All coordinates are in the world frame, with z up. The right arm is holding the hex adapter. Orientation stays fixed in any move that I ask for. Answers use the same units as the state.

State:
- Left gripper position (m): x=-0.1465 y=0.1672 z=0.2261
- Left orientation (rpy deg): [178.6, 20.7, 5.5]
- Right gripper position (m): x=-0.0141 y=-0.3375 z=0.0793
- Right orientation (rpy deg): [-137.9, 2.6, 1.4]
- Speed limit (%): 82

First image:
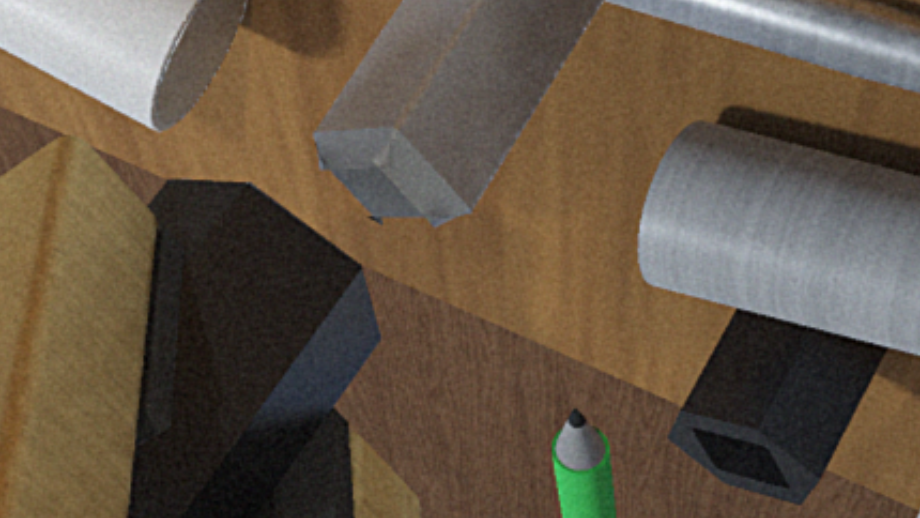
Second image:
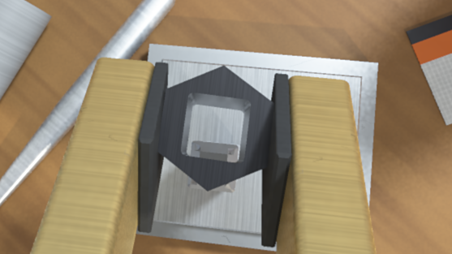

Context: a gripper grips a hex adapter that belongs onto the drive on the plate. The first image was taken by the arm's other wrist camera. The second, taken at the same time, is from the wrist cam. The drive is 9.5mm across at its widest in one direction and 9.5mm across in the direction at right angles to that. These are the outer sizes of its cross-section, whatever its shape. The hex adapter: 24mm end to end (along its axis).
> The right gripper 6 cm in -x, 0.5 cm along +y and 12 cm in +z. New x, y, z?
x=-0.0741 y=-0.3325 z=0.1993
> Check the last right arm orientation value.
[-137.9, 2.6, 1.4]
